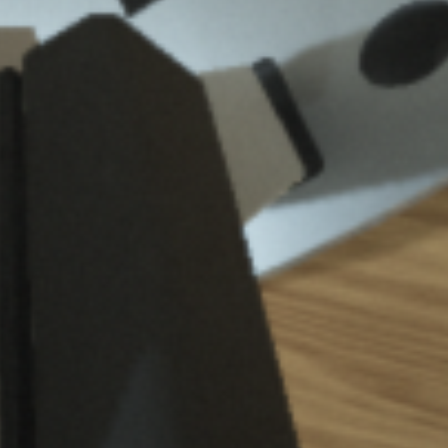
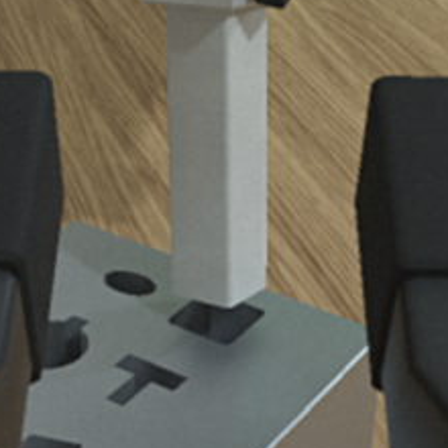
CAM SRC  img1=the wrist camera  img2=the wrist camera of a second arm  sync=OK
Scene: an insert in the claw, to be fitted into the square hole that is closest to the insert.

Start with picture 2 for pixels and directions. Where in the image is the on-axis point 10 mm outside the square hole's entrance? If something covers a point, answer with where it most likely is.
(217, 284)

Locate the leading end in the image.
(219, 289)

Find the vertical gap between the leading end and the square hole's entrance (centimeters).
0.83

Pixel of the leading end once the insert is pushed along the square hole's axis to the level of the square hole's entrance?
(218, 316)

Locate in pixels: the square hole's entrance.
(216, 316)

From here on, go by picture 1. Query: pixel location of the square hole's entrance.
(244, 141)

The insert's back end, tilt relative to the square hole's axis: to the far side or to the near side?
near side

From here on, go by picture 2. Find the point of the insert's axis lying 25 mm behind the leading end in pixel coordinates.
(218, 198)

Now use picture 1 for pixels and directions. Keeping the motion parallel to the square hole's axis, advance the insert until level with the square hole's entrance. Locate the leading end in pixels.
(244, 145)

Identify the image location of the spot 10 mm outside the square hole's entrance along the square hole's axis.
(215, 145)

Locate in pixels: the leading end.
(220, 148)
